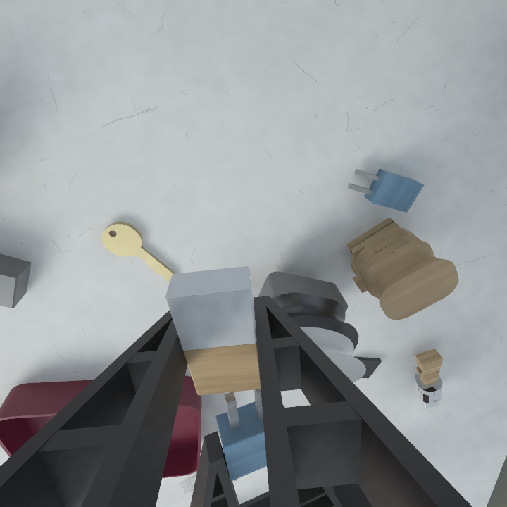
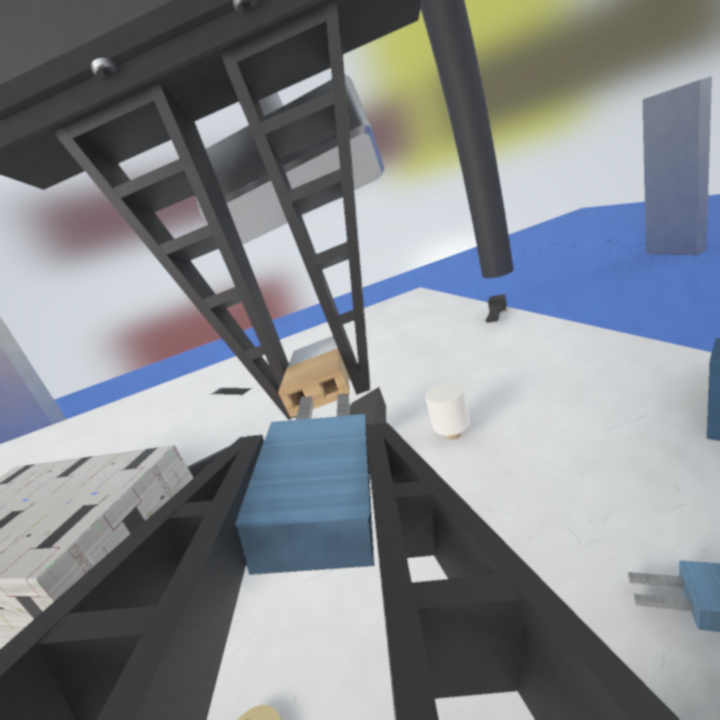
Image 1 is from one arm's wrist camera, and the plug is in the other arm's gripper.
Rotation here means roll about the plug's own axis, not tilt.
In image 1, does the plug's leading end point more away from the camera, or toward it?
toward
